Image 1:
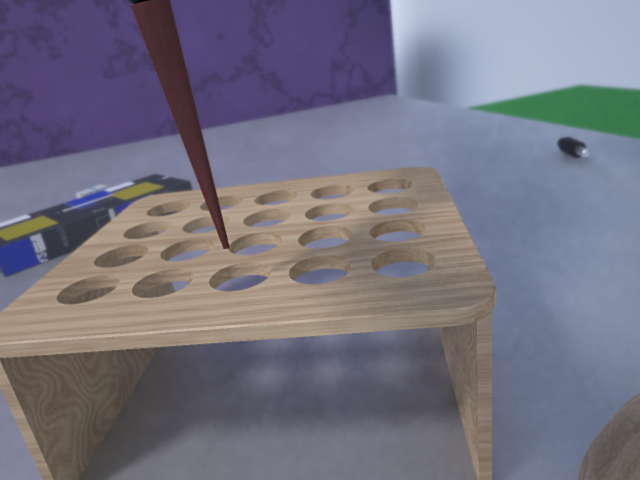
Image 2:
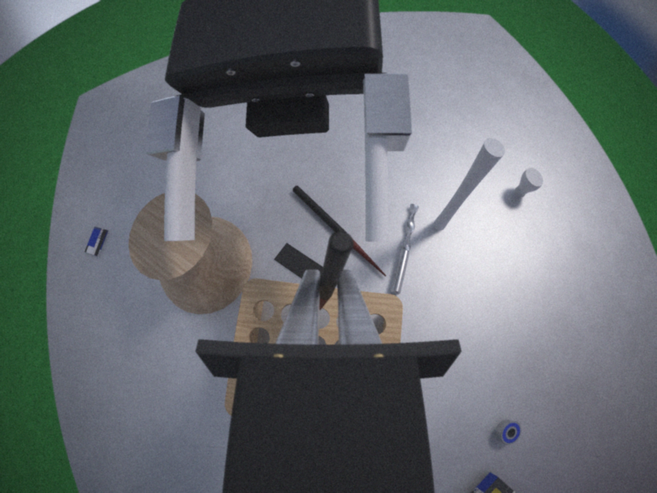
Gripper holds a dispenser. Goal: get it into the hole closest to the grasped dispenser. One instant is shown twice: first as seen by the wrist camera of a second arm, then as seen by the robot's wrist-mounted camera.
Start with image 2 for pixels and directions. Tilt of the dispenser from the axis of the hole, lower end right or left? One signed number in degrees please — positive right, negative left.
-4
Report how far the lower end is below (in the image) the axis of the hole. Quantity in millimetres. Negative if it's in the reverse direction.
-4.7
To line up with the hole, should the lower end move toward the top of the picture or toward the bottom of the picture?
down
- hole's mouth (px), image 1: (240, 275)
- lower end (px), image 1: (226, 247)
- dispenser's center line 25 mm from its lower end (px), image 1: (193, 142)
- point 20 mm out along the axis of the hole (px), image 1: (223, 199)
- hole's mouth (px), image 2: (318, 318)
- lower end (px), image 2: (319, 309)
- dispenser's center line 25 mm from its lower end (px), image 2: (322, 302)
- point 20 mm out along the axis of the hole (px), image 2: (318, 313)
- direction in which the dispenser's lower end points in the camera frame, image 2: [-0.08, 0.35, 0.93]
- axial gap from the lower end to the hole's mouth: 9.8 mm
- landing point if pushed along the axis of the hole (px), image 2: (320, 311)
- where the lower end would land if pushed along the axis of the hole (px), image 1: (234, 285)
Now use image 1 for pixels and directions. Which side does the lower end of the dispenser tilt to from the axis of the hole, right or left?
right
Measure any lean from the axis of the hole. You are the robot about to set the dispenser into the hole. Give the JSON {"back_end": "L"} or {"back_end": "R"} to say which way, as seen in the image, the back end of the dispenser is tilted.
{"back_end": "L"}
